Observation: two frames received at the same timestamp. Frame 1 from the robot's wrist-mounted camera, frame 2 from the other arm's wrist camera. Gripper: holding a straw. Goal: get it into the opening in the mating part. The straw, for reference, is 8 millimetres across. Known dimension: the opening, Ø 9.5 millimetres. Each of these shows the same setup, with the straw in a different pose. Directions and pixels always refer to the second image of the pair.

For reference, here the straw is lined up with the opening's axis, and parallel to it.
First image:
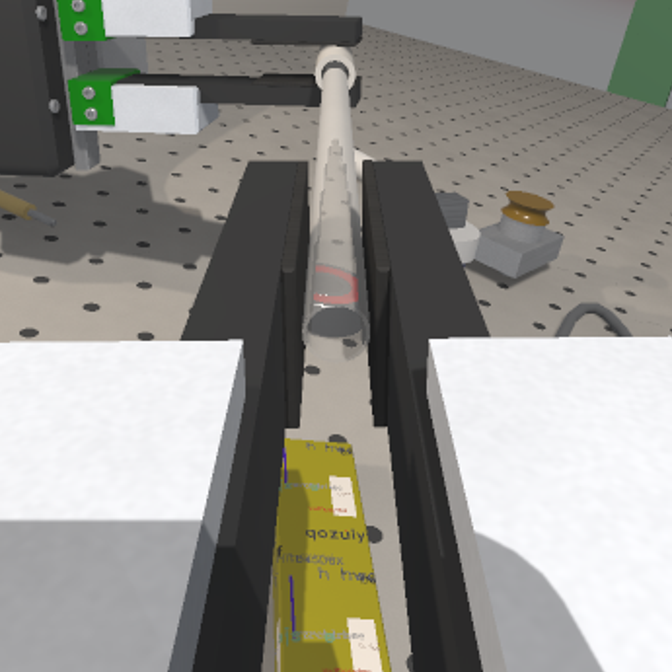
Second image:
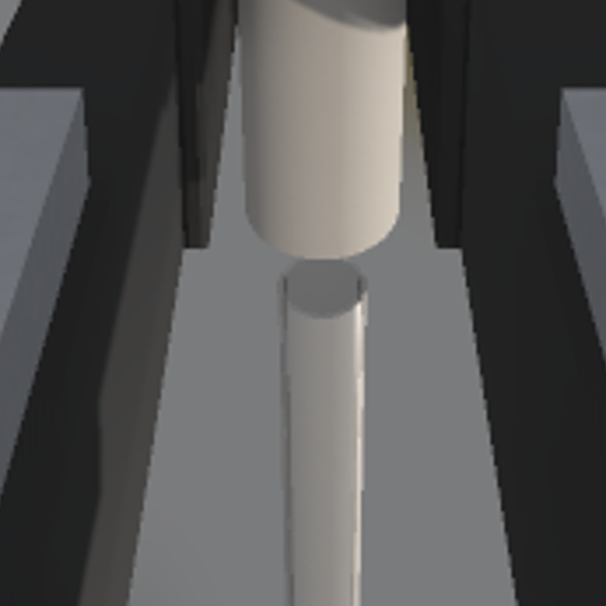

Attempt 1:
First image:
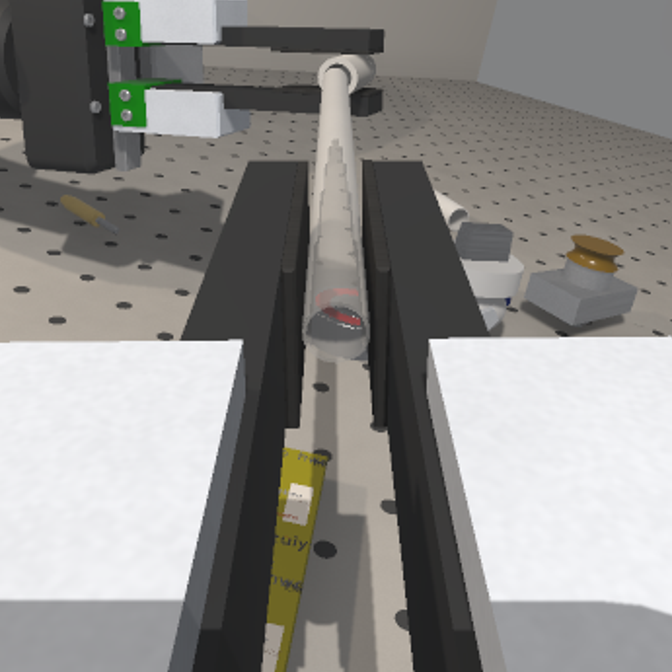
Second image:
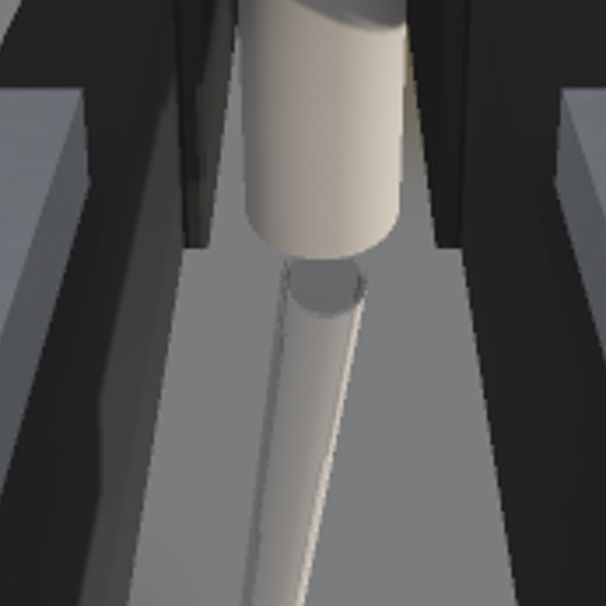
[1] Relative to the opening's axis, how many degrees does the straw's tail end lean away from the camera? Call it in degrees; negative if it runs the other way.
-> 12
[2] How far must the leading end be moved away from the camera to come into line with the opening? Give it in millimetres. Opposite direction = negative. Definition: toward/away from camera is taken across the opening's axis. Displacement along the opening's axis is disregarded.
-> -1.4
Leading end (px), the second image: [324, 279]
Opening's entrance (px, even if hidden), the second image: [322, 202]
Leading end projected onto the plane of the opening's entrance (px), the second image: [324, 191]

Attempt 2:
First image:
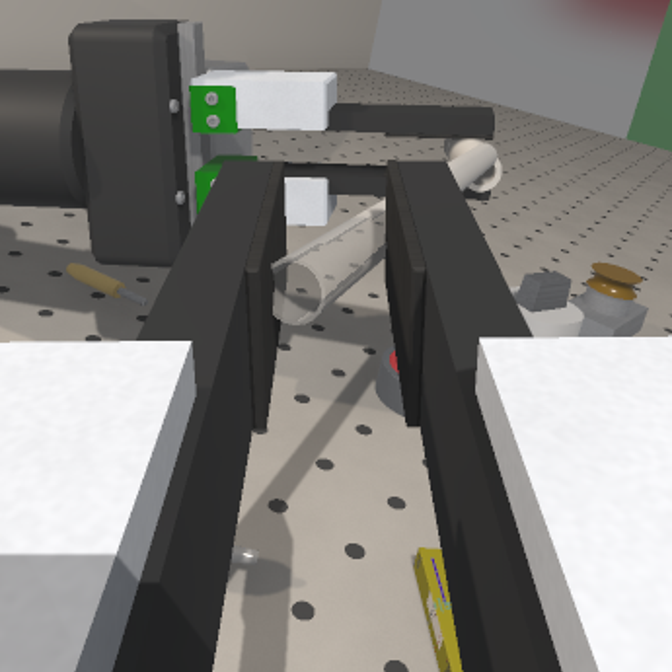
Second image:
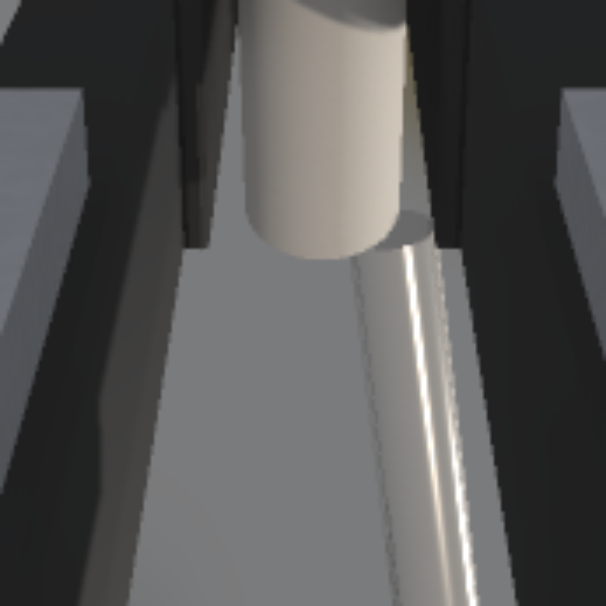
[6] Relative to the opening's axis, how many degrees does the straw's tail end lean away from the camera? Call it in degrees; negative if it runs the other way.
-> -19
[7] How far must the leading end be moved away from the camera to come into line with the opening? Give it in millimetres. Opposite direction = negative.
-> -0.3
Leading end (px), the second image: [391, 228]
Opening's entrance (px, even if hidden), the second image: [322, 202]
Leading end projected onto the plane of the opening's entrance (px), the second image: [392, 201]

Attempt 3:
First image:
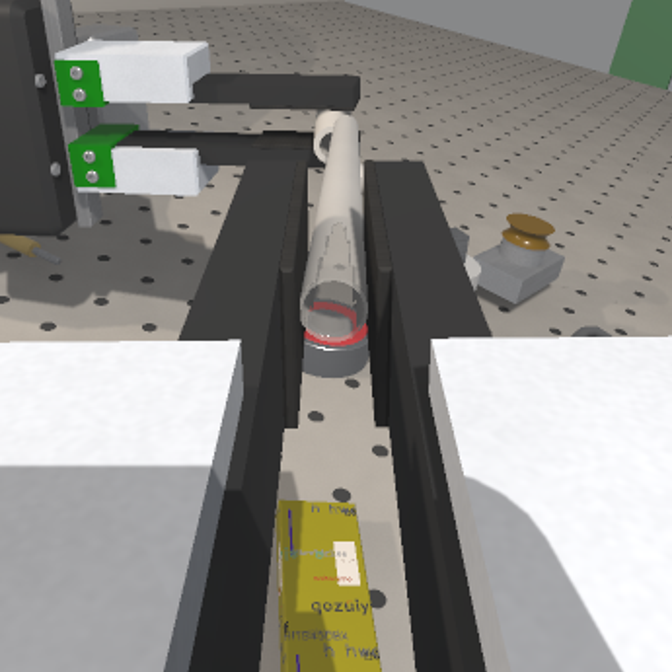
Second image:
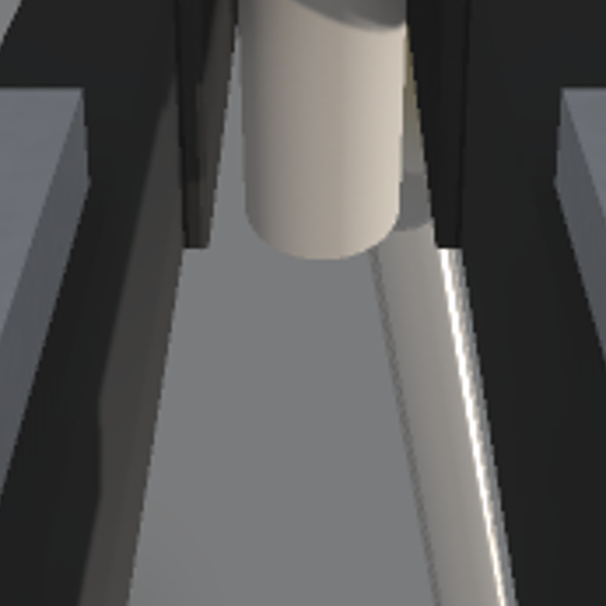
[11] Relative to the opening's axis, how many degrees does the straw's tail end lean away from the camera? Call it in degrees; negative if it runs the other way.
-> -1
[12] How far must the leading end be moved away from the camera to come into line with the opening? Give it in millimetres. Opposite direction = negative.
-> -4.5
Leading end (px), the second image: [402, 200]
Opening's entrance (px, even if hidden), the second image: [322, 202]
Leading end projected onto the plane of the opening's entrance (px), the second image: [403, 170]
